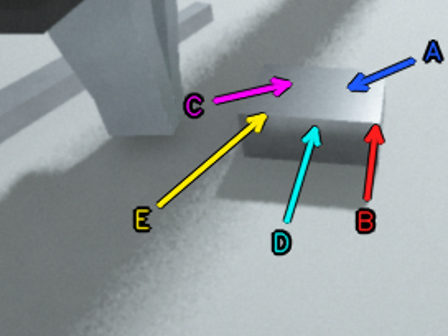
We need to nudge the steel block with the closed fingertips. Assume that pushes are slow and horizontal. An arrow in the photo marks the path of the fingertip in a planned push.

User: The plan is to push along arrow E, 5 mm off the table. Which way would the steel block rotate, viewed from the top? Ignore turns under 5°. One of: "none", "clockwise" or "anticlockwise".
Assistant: clockwise
